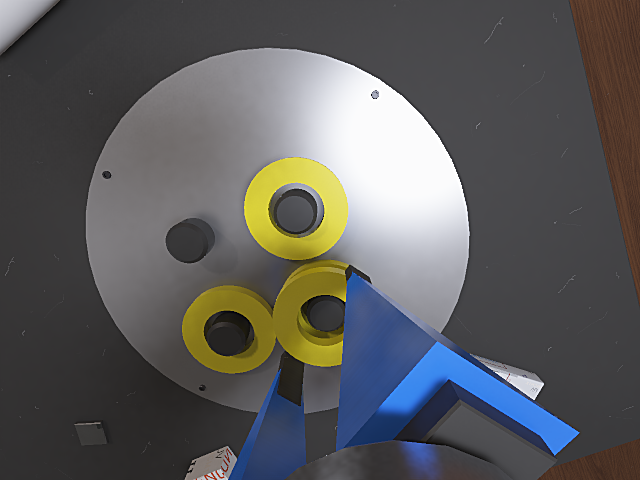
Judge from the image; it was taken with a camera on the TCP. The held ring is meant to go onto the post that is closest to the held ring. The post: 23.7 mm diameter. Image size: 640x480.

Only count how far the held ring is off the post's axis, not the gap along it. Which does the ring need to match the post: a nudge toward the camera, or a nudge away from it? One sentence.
It needs a nudge away from the camera.
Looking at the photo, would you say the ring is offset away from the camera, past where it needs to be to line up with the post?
No
